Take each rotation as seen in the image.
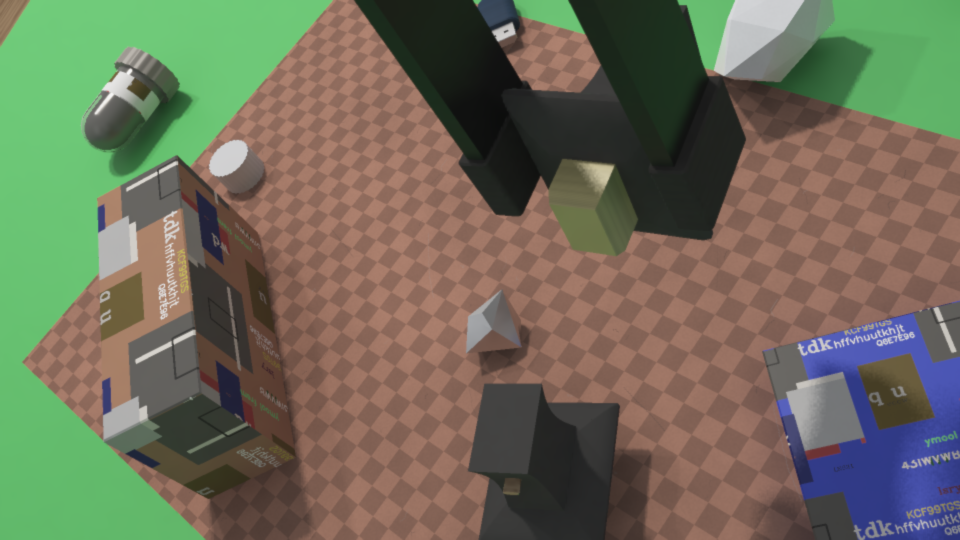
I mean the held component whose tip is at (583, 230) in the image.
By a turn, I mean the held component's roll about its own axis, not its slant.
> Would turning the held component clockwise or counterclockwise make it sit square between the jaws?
counterclockwise
